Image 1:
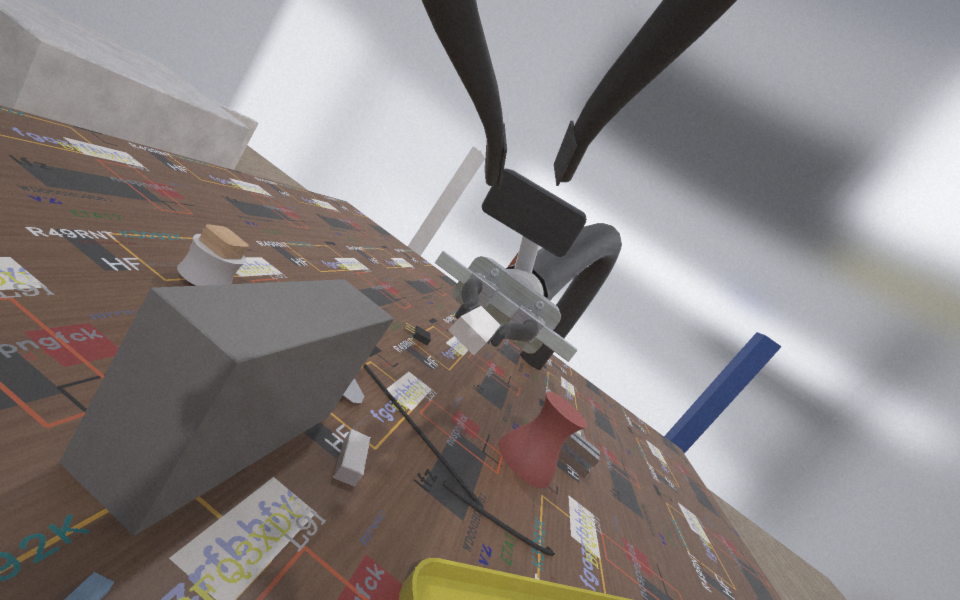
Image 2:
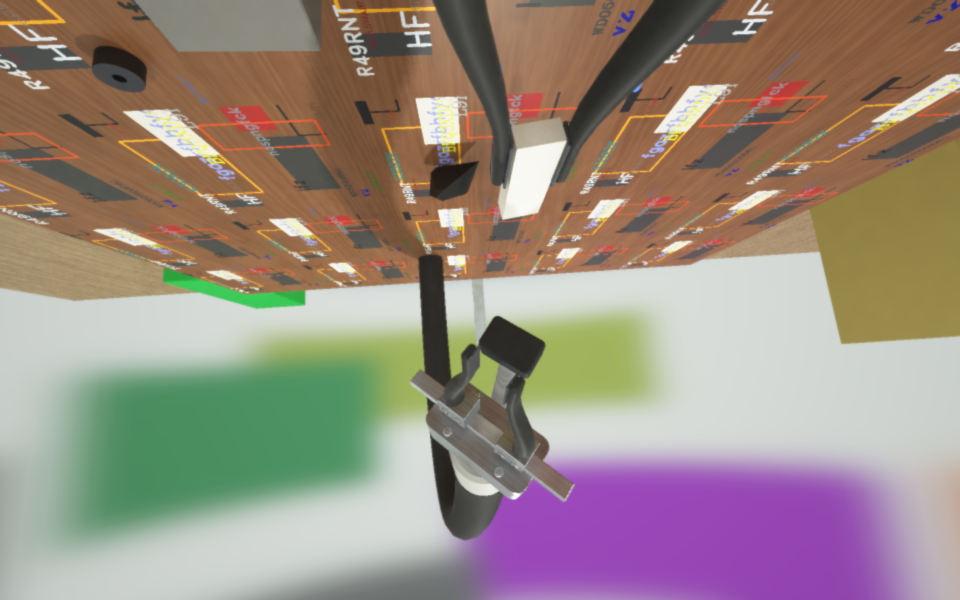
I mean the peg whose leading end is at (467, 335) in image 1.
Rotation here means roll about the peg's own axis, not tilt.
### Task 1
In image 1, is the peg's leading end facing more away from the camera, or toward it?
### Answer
Toward
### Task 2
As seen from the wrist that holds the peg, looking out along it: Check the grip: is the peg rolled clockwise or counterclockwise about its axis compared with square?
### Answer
Counterclockwise
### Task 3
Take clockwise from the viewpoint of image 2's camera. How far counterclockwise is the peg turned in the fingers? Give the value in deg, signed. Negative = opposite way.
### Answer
8.2
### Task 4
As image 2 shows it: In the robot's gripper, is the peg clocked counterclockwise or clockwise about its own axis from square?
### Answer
Counterclockwise
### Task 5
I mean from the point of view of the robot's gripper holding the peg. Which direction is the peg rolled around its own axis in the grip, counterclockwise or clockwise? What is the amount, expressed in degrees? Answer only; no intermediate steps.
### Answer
Counterclockwise, 8.2 deg
